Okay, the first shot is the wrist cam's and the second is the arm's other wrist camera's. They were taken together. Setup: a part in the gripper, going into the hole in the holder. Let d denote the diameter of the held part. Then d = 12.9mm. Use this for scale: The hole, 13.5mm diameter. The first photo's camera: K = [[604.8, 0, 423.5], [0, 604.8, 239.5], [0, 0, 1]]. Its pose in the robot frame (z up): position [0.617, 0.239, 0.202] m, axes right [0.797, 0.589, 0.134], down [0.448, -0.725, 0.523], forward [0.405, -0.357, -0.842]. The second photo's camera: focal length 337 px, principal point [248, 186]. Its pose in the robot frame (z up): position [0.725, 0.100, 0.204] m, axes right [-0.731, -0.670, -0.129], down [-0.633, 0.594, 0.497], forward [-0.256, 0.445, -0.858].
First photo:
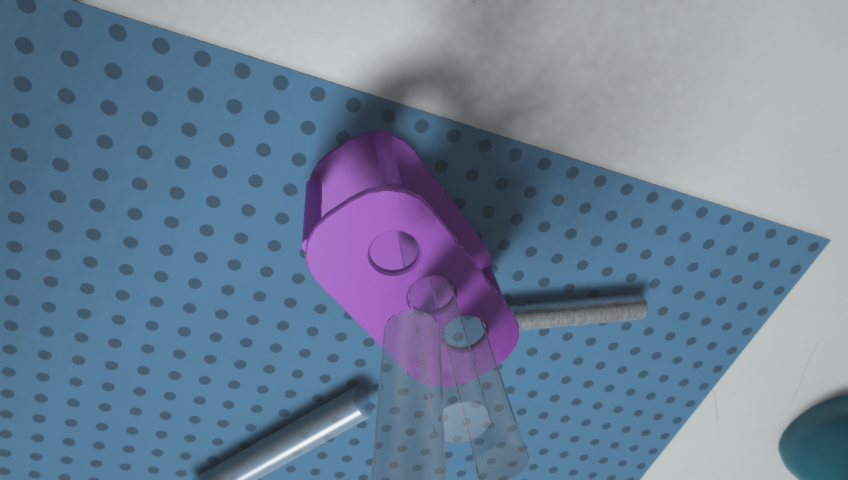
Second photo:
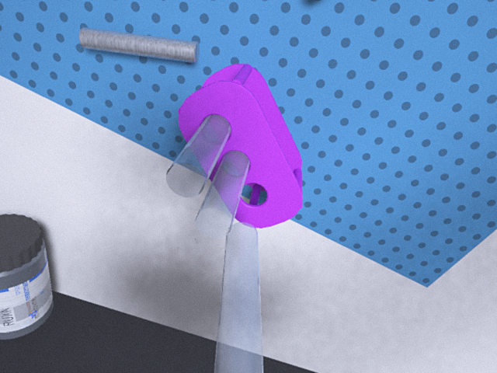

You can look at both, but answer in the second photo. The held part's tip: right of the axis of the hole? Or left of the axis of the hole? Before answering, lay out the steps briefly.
Tip at [242, 233], hole at [253, 195]
Gap along the axis ≈ 30.9 mm
Pushed straight in, it lands at [251, 194]
Its miss has a component of 2.3 px left
Scale that way ≈ 2.06 px/mm
Offset = 2.3 / 2.06 = 1.1 mm
So: Left
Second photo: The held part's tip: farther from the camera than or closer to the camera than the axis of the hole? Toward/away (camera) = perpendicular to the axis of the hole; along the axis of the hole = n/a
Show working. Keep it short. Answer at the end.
The second photo: tip at [242, 233], hole at [253, 195]
The first photo: tip at [412, 329], hole at [394, 253]
Let g be the gap along the axis, d the offset away from the second photo's camera, and s the offset to the right in the second photo
s ≈ -1.1 mm
In the second photo it looks 15.9 mm out along the axis: 0.53 g + 0.85 d + 0.01 s = 15.9
In the first photo it looks 17.7 mm out along the axis: 0.55 g - 0.82 d - 0.16 s = 17.7
Solving: g = 31.0 mm, d = -0.6 mm
So: Closer
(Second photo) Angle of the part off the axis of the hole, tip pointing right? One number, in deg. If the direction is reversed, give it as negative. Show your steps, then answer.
Tip at [242, 233]
50 mm back along its center line: [239, 348]
If it were straight, that would be at [215, 344]
The difference has a component of 23.8 px right
At about 3.59 px/mm, that's 23.8 / 3.59 = 6.6 mm
Its tail end leans asin(6.6 / 50) = 8° that way, so its tip points left
So: -8
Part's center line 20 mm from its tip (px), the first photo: [410, 394]
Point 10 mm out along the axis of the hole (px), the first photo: [398, 274]
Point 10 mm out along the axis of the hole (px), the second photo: [250, 207]
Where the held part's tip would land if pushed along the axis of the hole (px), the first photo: [398, 255]
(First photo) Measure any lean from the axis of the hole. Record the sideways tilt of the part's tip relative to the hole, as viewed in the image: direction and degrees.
Right, 7°
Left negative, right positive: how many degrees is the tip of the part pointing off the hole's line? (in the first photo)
7°
